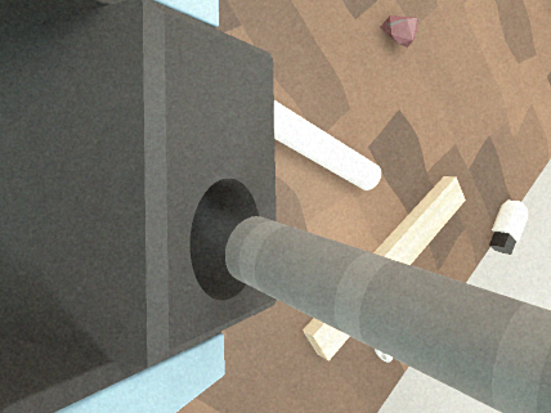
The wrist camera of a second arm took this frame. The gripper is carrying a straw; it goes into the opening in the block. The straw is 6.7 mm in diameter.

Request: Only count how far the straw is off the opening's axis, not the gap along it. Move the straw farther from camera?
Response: Yes

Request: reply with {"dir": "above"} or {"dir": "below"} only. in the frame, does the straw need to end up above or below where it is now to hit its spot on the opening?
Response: {"dir": "above"}

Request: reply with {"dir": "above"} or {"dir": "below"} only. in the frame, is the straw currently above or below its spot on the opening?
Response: {"dir": "below"}

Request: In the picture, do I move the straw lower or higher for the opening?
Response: Move it higher in the picture.

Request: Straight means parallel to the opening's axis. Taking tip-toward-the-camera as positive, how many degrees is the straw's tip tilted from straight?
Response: -18 degrees

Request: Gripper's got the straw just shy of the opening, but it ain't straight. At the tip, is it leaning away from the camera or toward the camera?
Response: Away

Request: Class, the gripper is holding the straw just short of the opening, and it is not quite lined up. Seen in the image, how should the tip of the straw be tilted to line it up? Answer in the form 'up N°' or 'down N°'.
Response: down 12°

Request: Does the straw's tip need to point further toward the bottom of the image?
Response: Yes
